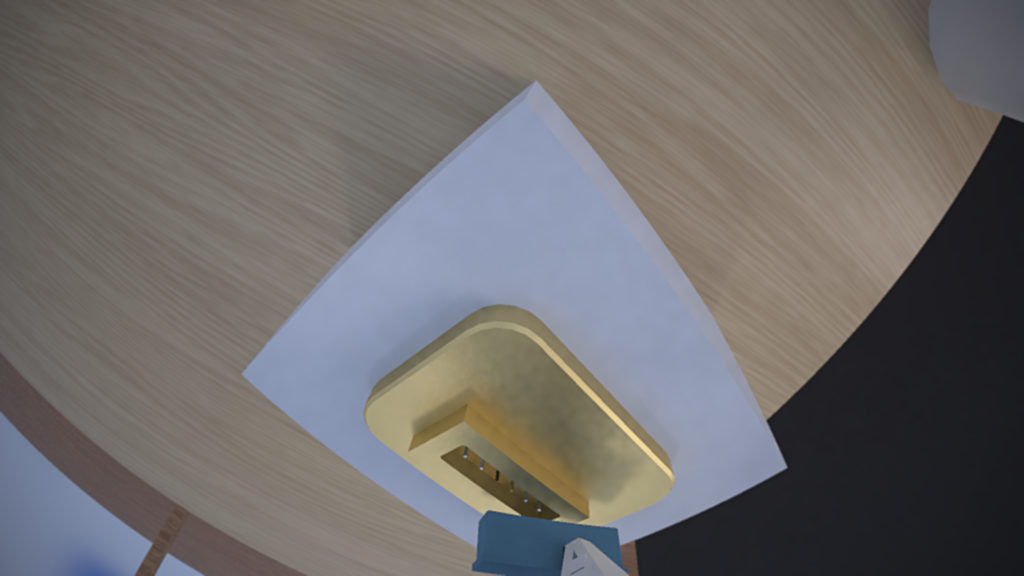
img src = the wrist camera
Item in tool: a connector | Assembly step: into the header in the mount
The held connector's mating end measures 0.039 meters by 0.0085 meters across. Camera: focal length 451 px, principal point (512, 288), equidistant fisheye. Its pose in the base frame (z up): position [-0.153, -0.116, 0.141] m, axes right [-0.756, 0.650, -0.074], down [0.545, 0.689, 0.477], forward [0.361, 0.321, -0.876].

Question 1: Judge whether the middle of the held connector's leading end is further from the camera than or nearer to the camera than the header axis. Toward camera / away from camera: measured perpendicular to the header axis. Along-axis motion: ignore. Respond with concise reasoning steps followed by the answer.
Leading end at (550, 526), header at (503, 490)
Gap along the axis ≈ 4.4 mm
Pushed straight in, it lands at (550, 513)
Its miss has a component of 21.3 px further from the camera
Scale that way ≈ 1.99 px/mm
Offset = 21.3 / 1.99 = 10.7 mm
So: Further
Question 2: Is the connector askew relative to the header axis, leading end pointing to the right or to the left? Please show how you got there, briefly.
Leading end at (550, 526)
10 mm back along its center line: (551, 559)
If it were straight, that would be at (549, 557)
The difference has a component of 2.4 px to the right
At about 3.81 px/mm, that's 2.4 / 3.81 = 0.6 mm
Its rear end leans asin(0.6 / 10) = 3° that way, so its leading end points to the left
So: Left
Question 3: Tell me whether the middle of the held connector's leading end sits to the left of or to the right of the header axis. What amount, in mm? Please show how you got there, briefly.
Leading end at (550, 526), header at (503, 490)
Gap along the axis ≈ 4.4 mm
Pushed straight in, it lands at (550, 513)
Its miss has a component of 48.1 px to the right
Scale that way ≈ 3.67 px/mm
Offset = 48.1 / 3.67 = 13.1 mm
So: 13.1 mm right
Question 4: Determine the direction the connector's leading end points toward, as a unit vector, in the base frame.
[-0.02, -0.12, -0.99]
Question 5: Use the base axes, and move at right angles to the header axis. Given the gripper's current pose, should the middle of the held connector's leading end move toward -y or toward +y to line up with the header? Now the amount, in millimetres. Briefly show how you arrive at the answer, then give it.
Move to the right ≈ -13.1 mm, along [-0.75, 0.66, 0.00]
Move further from the camera ≈ -10.7 mm, along [0.66, 0.75, 0.00]
y: -13.1 × 0.66 + -10.7 × 0.75 = -16.7 mm
So: 16.7 mm -y
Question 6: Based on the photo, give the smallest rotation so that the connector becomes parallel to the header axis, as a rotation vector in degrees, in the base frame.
[7, -1, 0]
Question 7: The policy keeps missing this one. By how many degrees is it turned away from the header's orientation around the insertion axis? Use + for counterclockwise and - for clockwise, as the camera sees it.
29°
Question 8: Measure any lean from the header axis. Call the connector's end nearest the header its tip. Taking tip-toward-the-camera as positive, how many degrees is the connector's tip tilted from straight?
6 degrees
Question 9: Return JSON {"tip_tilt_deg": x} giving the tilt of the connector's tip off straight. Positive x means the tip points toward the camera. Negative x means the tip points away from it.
{"tip_tilt_deg": 6}
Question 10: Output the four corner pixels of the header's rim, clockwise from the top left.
(438, 456), (463, 444), (561, 516), (537, 525)
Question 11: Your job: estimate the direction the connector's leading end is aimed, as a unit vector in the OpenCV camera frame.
[0.01, -0.56, 0.83]
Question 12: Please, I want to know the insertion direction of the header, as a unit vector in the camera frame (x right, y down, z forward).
[0.07, -0.48, 0.88]
